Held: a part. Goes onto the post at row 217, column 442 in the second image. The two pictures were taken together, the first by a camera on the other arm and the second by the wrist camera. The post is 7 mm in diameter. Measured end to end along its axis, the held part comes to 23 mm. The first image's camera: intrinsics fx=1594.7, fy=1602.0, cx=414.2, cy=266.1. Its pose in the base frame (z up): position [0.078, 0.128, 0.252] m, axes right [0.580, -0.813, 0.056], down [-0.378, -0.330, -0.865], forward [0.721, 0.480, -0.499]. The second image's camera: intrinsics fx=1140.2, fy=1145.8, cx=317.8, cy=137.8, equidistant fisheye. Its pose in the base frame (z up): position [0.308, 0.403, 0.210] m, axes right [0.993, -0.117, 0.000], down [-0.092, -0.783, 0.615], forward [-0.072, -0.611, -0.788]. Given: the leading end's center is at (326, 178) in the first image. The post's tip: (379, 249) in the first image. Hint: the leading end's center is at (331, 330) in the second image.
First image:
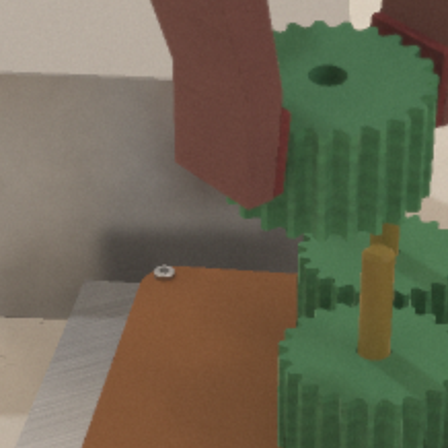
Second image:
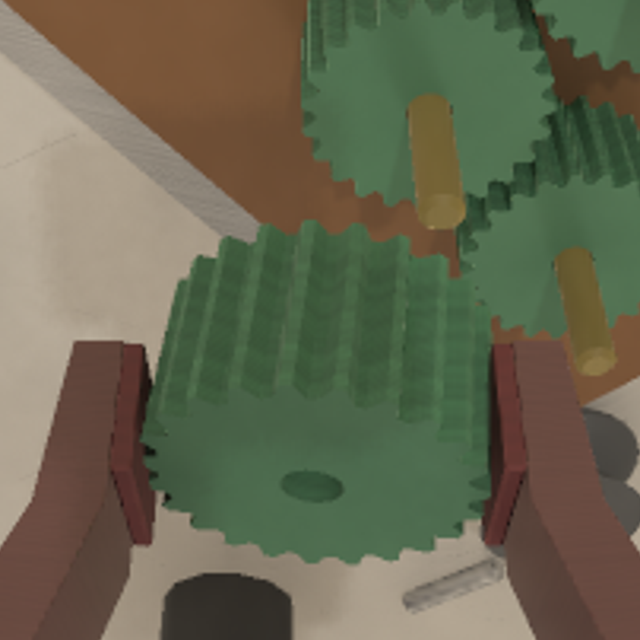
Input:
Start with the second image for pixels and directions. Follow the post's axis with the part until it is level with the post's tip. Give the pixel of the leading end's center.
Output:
(330, 215)
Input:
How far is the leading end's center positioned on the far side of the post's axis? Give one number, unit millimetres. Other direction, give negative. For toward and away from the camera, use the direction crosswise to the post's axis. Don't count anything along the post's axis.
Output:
-1.9
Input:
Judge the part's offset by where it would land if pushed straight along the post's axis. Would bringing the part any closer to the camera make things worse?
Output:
Yes
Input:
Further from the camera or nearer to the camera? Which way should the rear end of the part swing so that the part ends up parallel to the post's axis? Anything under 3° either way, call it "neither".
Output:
Nearer
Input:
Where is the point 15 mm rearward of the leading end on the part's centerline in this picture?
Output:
(319, 429)
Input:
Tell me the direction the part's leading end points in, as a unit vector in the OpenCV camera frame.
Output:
[0.11, -0.68, 0.73]
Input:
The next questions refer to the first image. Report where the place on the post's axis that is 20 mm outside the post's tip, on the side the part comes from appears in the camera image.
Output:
(383, 162)
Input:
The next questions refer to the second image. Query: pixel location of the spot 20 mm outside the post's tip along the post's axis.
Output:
(454, 321)
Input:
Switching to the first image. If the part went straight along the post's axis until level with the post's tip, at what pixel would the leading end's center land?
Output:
(323, 275)
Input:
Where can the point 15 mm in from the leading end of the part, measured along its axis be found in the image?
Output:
(327, 112)
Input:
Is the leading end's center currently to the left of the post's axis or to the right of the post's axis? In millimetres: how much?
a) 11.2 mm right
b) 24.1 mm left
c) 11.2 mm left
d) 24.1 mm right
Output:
c
